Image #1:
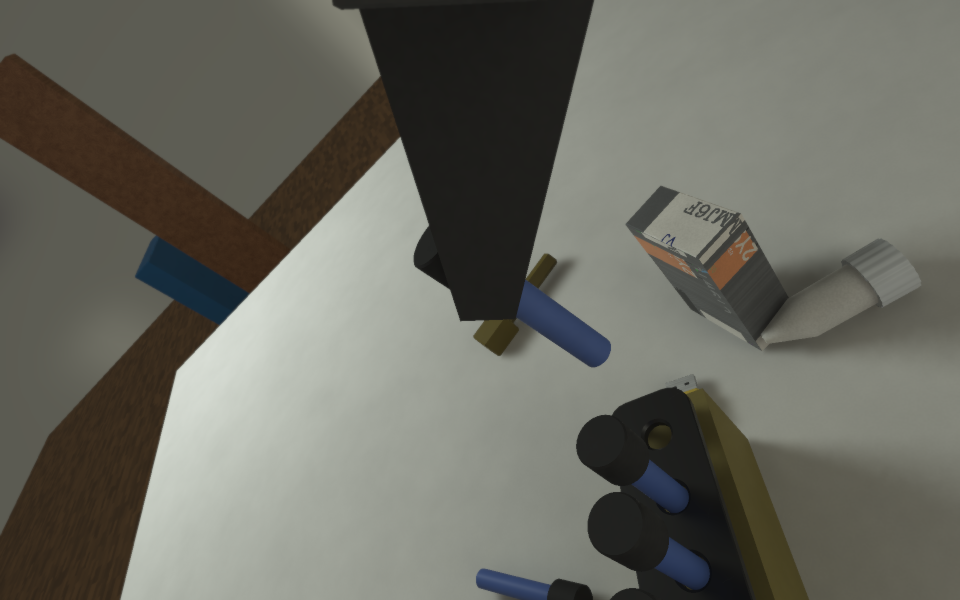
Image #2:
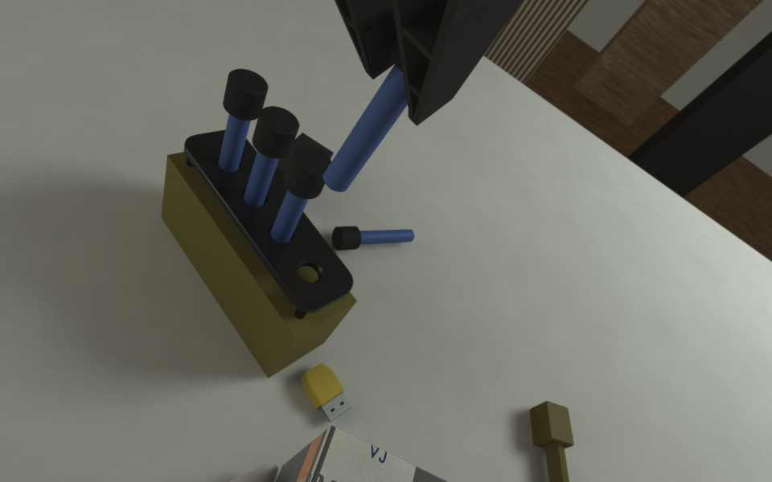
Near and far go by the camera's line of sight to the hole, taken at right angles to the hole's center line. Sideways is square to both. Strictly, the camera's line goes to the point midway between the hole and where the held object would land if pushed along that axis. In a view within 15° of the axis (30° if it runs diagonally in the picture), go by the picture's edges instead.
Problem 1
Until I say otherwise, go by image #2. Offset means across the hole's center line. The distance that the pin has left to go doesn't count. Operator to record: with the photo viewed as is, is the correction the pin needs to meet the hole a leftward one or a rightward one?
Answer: Rightward

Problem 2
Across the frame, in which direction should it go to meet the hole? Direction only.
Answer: right

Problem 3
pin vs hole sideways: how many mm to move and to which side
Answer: 7.7 mm, right

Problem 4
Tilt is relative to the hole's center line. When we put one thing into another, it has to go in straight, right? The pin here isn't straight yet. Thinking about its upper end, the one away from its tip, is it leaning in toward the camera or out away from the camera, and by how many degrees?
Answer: Out away from the camera, 6 degrees.

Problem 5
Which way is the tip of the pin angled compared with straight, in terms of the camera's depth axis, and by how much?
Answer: Toward the camera, 6°

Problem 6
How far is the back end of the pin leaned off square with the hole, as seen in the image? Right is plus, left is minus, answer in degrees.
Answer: 6°

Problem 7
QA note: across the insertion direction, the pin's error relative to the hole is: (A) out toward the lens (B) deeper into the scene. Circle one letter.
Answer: A
